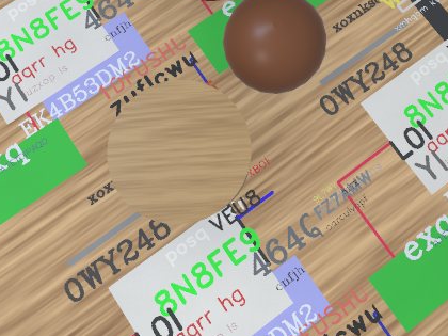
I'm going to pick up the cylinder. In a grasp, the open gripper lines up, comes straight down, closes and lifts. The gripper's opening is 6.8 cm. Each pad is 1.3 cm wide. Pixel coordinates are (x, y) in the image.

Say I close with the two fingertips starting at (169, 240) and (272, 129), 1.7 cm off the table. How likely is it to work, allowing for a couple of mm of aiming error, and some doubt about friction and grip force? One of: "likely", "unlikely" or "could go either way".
could go either way
